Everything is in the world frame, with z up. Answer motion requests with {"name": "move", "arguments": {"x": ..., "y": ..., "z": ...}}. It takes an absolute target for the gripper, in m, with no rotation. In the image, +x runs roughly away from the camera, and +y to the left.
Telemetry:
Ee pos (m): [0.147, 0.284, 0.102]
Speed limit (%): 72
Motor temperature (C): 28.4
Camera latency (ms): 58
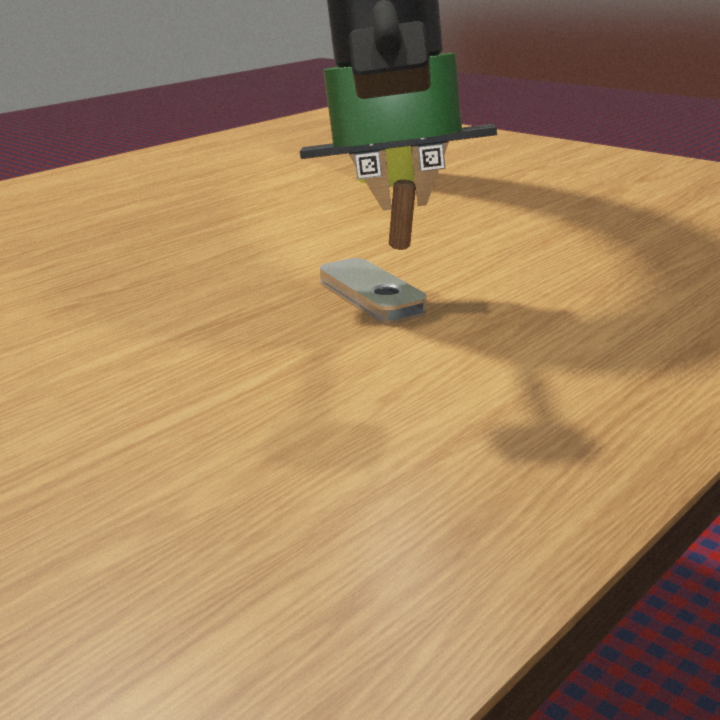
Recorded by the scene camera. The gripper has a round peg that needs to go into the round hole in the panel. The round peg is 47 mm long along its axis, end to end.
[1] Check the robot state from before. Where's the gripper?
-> [0.147, 0.284, 0.102]

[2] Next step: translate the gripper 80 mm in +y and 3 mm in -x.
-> {"name": "move", "arguments": {"x": 0.144, "y": 0.364, "z": 0.102}}
